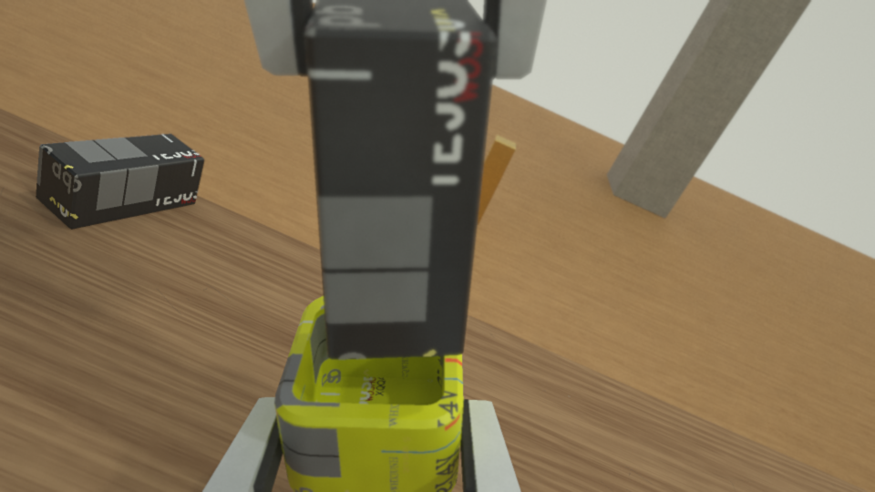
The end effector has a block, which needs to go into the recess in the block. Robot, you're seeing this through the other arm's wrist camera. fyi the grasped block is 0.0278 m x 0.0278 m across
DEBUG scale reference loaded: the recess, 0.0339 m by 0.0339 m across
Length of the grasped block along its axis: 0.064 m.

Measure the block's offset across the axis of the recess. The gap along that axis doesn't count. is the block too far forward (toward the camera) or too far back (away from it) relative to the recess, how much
too far forward, 5 mm
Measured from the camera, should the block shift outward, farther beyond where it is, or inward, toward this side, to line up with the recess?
Outward
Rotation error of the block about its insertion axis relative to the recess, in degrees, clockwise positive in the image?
-7
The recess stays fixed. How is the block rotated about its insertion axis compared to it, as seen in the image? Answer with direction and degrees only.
counterclockwise 7 degrees
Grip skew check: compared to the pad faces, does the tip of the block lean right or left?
left
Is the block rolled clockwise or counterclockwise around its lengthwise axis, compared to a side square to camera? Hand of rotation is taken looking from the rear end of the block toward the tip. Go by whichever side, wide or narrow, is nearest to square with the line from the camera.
counterclockwise
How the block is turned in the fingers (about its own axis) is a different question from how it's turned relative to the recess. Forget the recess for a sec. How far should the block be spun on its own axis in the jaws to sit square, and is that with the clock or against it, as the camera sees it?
7 degrees with the clock
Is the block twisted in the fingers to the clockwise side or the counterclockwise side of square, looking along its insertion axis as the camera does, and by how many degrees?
the counterclockwise side, 7 degrees
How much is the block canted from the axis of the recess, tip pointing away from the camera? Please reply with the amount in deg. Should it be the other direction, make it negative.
+2
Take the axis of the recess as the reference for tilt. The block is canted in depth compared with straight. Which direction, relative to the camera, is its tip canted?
Away from the camera
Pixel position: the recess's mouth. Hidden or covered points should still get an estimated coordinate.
[374, 350]
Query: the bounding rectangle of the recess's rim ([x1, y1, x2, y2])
[288, 305, 444, 406]
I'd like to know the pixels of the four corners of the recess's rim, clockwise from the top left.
[317, 305], [444, 309], [444, 406], [288, 401]
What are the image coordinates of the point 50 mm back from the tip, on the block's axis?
[397, 97]
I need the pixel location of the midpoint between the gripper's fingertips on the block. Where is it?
[398, 73]
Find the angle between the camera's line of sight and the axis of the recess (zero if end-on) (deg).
48°
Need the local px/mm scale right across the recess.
4.2
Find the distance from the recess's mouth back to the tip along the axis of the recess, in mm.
14 mm
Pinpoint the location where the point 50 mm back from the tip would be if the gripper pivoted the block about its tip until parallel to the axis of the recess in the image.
[390, 94]
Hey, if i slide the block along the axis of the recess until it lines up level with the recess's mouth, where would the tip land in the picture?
[394, 362]
